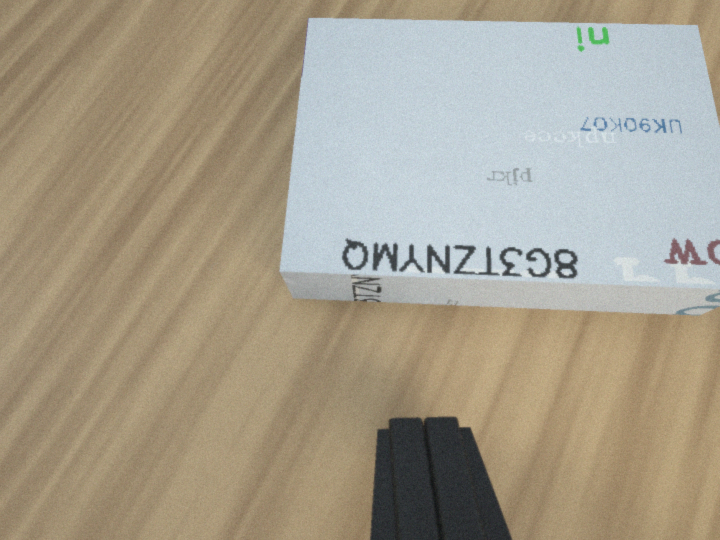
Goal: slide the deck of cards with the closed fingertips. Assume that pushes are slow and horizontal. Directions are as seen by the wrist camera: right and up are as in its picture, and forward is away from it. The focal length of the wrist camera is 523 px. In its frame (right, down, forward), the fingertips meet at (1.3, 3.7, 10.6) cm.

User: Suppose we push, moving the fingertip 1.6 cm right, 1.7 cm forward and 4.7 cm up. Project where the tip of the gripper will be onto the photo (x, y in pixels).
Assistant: (482, 227)

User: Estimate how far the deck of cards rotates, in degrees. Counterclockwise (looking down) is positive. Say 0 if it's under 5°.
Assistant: 0

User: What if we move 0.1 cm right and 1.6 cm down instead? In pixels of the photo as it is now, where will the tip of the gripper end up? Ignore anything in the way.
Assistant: (426, 529)
